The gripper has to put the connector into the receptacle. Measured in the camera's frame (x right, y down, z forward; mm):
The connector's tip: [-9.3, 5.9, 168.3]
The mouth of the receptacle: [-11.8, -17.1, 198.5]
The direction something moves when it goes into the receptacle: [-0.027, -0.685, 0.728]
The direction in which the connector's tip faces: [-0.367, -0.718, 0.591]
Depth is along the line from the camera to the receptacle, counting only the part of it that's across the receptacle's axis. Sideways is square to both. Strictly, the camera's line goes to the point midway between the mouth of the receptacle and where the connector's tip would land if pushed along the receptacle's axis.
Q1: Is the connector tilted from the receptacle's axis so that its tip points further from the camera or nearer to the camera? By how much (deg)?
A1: nearer, 6°
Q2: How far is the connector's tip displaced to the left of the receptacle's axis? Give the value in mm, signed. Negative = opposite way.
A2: -1.3
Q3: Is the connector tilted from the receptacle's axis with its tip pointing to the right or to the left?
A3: left
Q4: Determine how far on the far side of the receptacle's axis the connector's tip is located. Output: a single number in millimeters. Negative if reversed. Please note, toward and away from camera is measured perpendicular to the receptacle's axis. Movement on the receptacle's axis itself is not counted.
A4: -4.0
